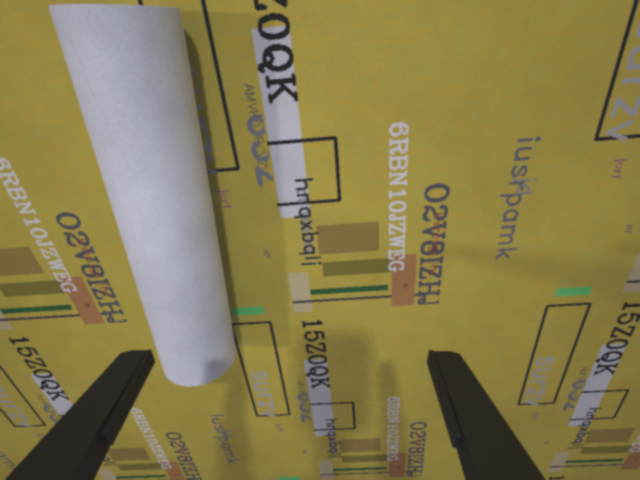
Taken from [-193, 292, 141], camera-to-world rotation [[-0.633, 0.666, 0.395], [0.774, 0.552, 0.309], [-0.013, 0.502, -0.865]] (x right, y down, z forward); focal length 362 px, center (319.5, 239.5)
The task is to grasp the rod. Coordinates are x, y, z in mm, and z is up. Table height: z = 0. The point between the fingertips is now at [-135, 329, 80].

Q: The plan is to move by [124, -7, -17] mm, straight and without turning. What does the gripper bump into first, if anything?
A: Nothing

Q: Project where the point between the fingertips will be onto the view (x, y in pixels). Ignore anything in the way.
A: [99, 477]

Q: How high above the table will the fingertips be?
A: 62 mm
